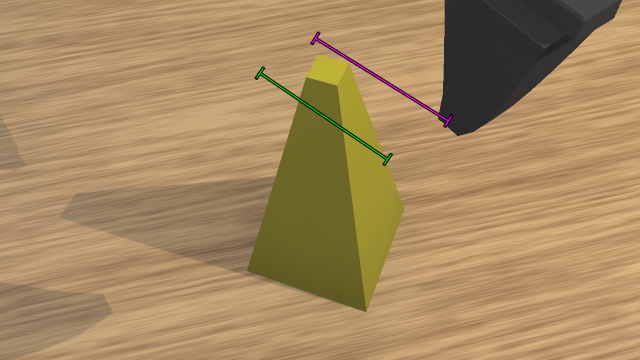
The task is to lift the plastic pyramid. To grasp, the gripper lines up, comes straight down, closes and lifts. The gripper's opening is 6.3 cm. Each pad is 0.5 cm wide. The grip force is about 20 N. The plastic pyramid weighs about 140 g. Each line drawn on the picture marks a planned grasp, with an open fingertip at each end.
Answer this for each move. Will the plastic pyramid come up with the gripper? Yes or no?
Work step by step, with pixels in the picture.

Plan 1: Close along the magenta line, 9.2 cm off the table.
Open fingertips: (315, 38) and (448, 121)
Way in: clear.
Between the pads: nothing. They close 1.0 cm to the side of it.
Answer: No
